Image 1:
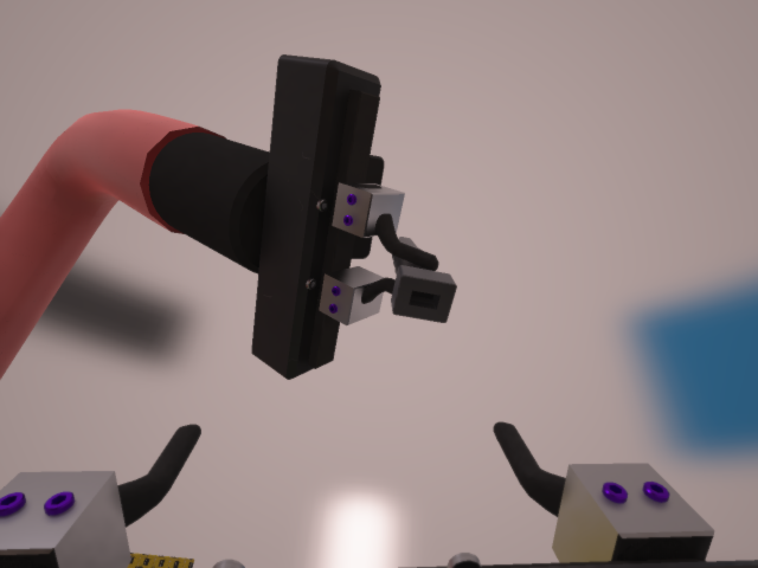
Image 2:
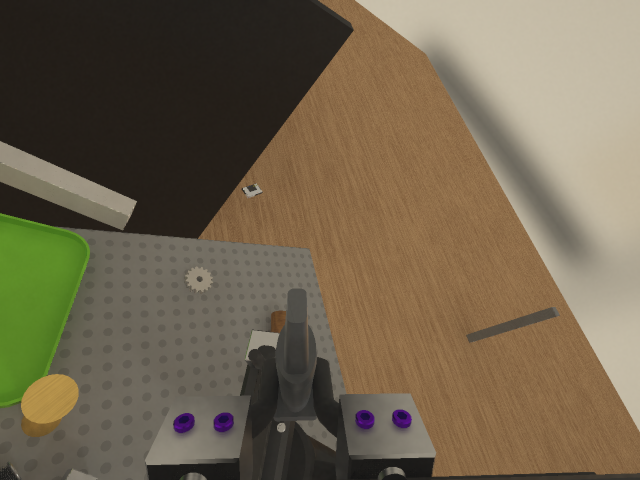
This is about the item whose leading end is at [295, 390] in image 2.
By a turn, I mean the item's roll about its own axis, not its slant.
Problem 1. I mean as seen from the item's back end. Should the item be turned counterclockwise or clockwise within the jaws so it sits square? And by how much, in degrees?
clockwise, 1 degree
